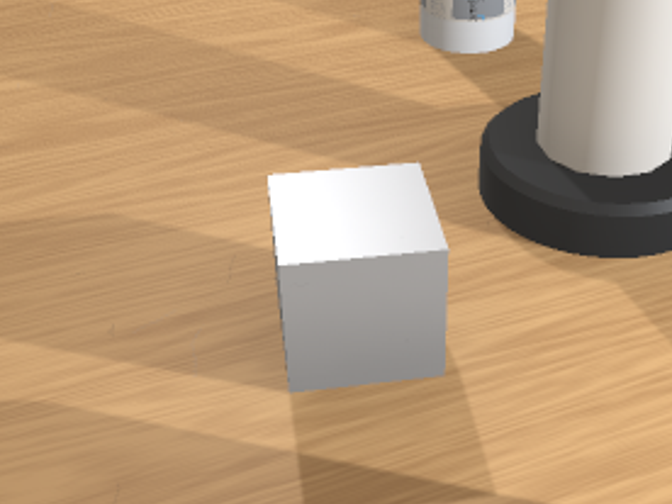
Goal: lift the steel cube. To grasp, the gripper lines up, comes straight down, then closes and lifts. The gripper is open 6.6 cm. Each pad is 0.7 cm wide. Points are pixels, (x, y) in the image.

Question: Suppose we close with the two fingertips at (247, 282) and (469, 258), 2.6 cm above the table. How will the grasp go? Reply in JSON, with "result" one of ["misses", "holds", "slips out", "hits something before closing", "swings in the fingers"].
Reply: {"result": "holds"}
